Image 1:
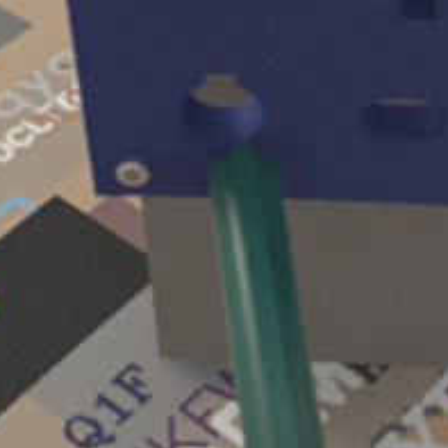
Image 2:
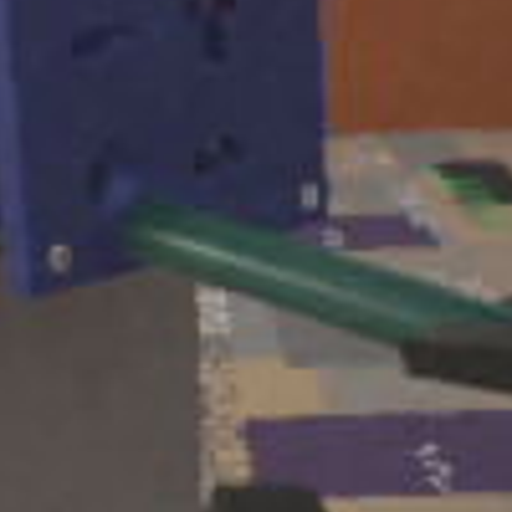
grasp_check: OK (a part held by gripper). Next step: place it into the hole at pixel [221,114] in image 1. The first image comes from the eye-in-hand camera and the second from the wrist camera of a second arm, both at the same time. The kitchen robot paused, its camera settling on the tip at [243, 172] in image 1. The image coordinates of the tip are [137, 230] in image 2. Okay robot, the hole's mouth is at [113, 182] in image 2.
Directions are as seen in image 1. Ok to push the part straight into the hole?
No. Swing the part's tail end 10° to the left and 5° toward the viewer, pivoting on its tip. Twist it 2° clockwise, as seen from its tail end. Shift the part 3.1 mm to the left and 7.6 mm toward the viewer. Then guide it straight in.

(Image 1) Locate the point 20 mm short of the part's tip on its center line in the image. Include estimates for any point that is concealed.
[263, 309]

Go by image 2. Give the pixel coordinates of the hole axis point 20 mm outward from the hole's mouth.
[200, 201]

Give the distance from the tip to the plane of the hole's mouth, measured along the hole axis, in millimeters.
1.9

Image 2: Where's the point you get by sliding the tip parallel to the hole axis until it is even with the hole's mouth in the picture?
[129, 228]

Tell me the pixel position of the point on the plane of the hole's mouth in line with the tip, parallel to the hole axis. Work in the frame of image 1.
[243, 161]

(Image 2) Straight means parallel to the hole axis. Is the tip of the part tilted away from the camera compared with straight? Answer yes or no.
no

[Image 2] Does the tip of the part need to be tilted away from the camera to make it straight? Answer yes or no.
yes
